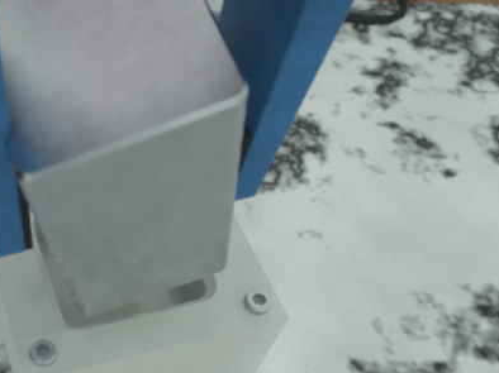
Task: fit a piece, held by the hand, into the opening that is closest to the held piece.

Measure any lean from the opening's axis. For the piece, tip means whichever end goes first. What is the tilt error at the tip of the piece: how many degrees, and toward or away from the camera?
13° away from the camera
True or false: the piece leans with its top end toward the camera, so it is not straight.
True
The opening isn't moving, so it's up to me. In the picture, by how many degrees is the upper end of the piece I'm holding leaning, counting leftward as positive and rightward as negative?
10°
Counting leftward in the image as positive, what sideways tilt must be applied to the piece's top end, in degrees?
-10°
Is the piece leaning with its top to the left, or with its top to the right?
Top to the left
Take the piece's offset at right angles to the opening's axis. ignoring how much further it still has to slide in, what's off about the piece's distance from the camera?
it's too close
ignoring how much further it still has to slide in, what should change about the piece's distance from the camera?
make it farther
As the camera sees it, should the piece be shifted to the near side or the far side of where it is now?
the far side
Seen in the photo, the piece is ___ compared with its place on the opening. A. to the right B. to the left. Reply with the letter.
A
